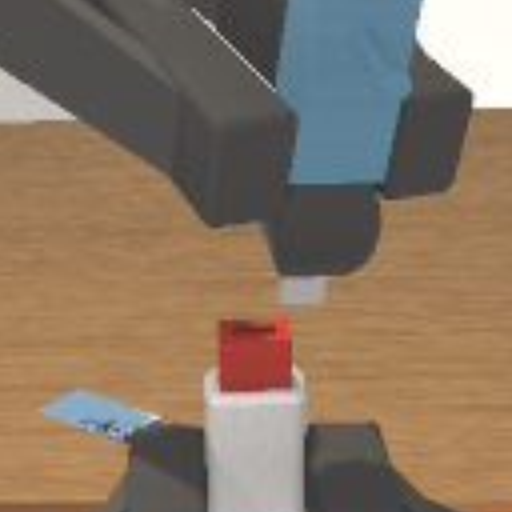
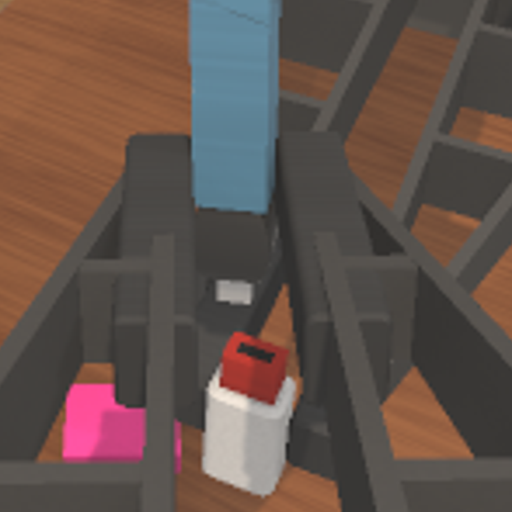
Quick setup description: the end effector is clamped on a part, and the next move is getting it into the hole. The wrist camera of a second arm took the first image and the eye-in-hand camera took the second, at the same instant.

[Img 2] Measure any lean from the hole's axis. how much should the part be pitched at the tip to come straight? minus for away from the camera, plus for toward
-10°
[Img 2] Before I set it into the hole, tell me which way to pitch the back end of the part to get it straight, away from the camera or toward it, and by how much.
Toward the camera by 10°
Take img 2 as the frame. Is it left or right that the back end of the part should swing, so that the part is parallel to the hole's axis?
Right
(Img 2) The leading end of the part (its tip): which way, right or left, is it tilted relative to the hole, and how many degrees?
Right, 4°
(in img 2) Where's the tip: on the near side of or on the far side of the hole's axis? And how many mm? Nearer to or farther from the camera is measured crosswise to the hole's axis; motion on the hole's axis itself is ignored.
Far side, 4.2 mm
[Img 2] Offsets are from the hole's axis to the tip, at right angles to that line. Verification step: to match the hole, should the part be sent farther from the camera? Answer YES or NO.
NO
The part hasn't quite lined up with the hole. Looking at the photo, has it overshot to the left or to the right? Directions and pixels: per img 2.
It has overshot to the left.
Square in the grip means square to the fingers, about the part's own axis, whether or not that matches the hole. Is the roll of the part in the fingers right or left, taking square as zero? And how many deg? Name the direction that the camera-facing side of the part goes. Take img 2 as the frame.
Can't tell exactly from this view: probably between 31 deg left and 1 deg right. I'd look again from closer, or from another side.
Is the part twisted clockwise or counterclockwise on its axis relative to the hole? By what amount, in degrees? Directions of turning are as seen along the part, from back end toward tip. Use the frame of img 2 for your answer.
Unclear from this view: probably between 1 deg clockwise and 31 deg counterclockwise. I'd look again from closer, or from another side.
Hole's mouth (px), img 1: (254, 329)
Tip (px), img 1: (299, 299)
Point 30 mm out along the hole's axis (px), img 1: (253, 47)
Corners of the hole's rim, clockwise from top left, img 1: (231, 326), (276, 325), (277, 333), (231, 334)
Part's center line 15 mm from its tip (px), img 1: (322, 170)
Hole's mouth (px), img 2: (255, 352)
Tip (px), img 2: (235, 299)
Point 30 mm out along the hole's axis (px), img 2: (274, 176)
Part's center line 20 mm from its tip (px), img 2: (235, 165)
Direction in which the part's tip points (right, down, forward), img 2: [0.02, 0.91, 0.41]
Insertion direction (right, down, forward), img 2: [-0.02, 0.82, 0.57]
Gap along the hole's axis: 5.0 mm
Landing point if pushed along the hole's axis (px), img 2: (232, 325)
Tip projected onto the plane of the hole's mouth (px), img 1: (298, 342)
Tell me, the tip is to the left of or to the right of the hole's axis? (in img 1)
Right
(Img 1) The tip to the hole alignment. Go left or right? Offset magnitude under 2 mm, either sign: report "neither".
Left
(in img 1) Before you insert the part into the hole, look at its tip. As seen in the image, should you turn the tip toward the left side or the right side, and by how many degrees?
The right side, 8 degrees
